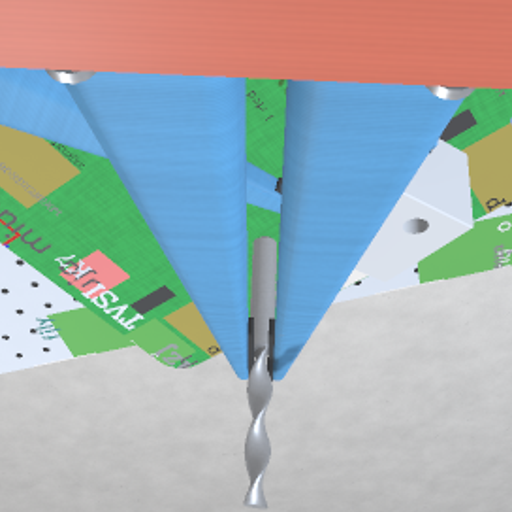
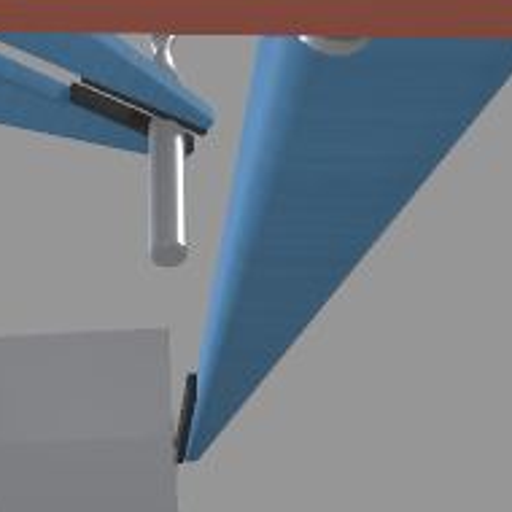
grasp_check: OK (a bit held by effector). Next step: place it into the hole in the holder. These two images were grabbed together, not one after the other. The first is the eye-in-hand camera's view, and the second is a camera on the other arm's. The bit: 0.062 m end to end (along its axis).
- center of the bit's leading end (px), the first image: [265, 241]
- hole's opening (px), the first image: [415, 226]
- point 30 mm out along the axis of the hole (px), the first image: [422, 345]
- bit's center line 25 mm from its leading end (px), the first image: [261, 339]
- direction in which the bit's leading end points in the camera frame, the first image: [0.02, -0.91, 0.42]
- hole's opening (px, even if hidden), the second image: [35, 384]
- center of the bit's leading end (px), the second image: [168, 256]
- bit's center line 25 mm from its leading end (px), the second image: [166, 143]
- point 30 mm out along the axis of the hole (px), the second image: [44, 253]
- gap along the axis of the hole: 1.9 mm
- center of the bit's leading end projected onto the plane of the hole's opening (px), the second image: [168, 266]
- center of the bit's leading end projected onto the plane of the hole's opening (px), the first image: [265, 234]
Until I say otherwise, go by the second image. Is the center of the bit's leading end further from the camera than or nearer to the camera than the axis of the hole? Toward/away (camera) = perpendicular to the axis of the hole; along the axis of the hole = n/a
nearer
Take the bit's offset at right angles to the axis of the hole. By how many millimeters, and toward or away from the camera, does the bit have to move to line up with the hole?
28.0 mm away from the camera.
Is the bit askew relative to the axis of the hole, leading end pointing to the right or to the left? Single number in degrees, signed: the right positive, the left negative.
0
